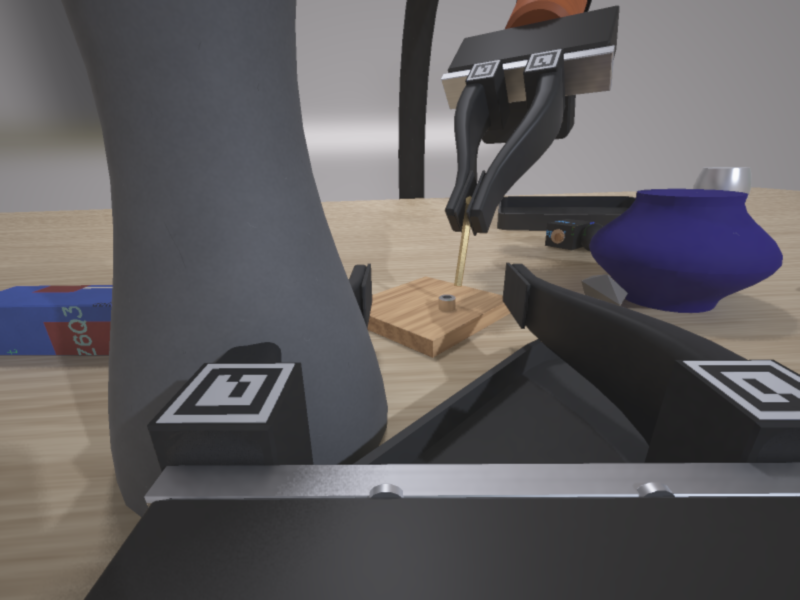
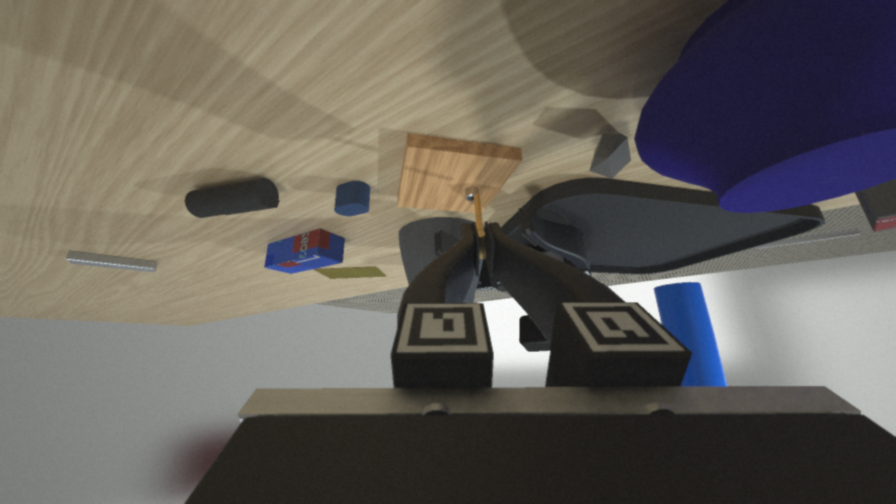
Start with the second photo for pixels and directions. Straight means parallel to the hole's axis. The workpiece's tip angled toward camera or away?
away
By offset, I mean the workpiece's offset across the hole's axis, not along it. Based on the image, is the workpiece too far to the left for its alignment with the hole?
No
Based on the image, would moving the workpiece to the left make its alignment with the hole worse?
No
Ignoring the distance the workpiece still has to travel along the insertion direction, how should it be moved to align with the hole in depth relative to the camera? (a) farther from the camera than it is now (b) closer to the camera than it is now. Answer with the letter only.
a
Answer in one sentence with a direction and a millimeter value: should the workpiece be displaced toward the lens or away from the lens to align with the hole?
It should be displaced 7.9 mm away from the lens.
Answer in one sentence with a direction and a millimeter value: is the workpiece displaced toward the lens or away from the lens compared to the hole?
It is displaced 7.9 mm toward the lens.
